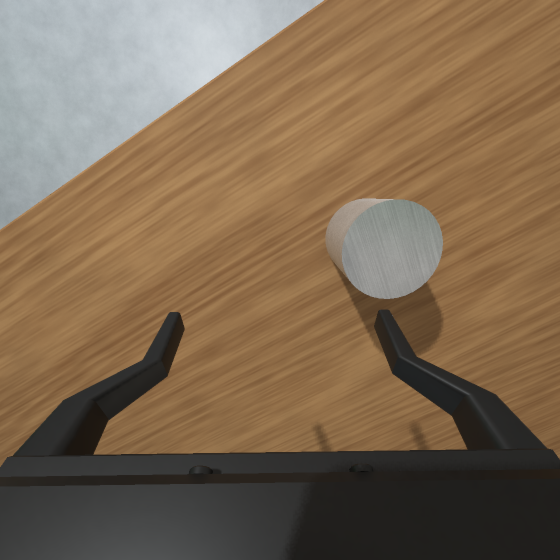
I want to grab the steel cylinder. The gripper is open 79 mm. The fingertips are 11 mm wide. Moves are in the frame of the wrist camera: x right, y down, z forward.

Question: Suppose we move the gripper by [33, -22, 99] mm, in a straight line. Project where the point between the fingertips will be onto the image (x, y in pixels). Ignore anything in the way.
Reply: [323, 272]

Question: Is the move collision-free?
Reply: No
